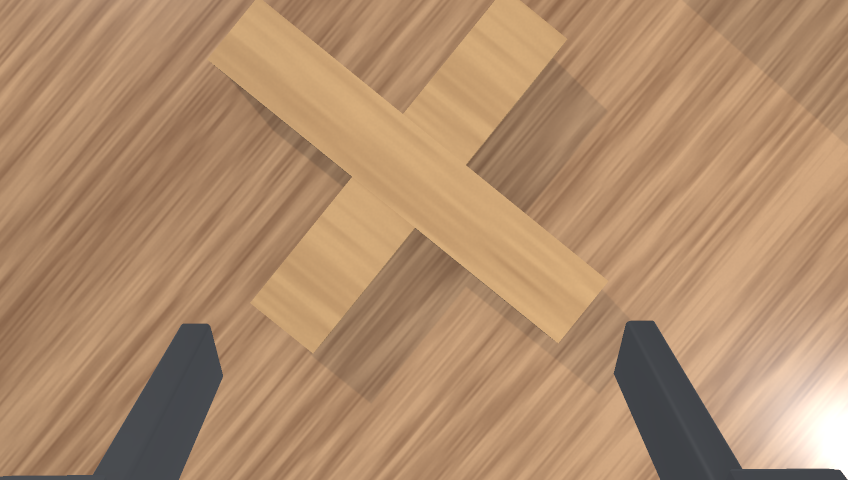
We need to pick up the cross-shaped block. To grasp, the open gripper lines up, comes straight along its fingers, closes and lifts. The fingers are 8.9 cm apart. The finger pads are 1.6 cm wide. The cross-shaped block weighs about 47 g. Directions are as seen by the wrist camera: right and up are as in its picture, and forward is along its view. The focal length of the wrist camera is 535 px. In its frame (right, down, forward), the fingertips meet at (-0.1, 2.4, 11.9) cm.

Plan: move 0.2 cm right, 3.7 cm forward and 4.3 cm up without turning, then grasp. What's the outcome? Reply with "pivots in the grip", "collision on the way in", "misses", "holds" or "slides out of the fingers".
holds

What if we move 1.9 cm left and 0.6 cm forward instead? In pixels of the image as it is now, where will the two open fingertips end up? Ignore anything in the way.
(143, 345) and (526, 342)

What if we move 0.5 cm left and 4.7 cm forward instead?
(261, 319) and (548, 317)

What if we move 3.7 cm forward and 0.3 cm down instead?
(266, 335) and (573, 333)
